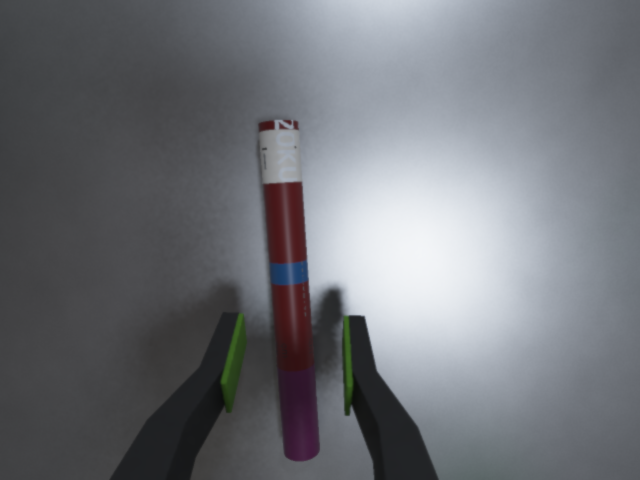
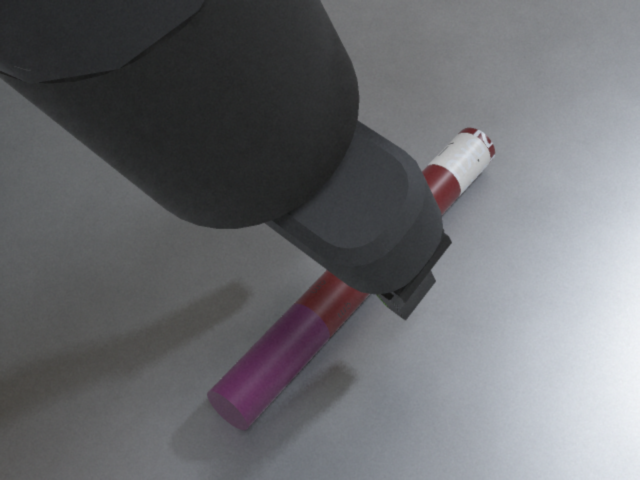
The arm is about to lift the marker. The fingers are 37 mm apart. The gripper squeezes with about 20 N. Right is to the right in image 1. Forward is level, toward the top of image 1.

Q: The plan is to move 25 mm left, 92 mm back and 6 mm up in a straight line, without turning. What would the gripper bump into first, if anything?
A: Nothing
